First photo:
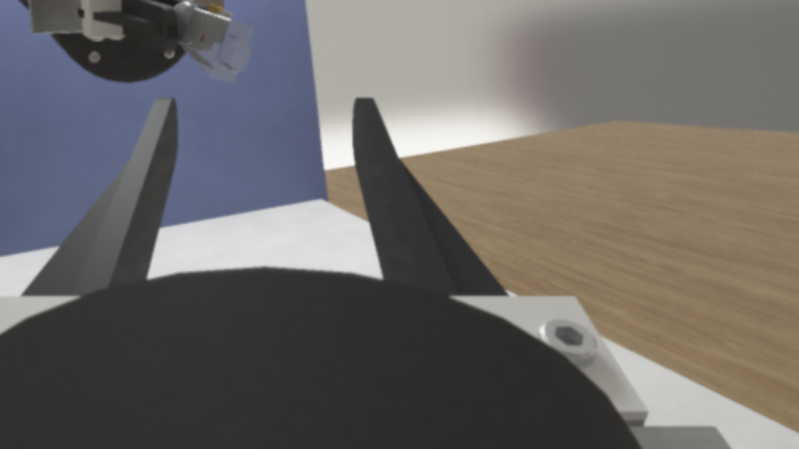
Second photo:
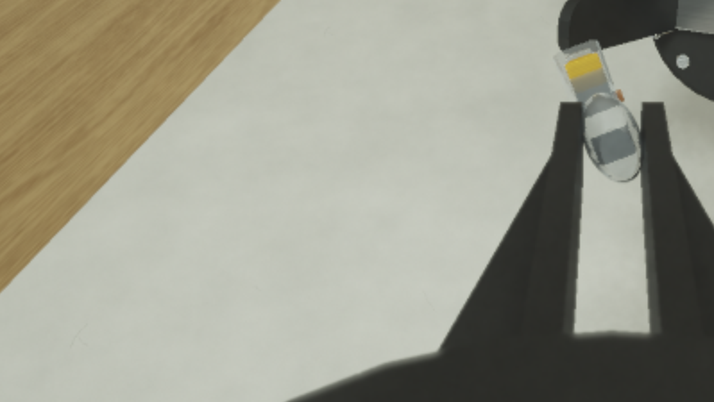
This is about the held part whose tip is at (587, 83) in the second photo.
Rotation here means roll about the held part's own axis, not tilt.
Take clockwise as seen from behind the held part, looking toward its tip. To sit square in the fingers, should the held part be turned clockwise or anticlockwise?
clockwise

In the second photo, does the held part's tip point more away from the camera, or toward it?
away

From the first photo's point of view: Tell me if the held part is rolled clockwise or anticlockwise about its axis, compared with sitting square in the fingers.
clockwise

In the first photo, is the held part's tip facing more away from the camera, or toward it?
toward

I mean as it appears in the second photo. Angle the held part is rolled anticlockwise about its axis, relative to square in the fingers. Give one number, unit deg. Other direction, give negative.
19

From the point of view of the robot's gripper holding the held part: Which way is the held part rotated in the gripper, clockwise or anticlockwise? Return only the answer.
anticlockwise
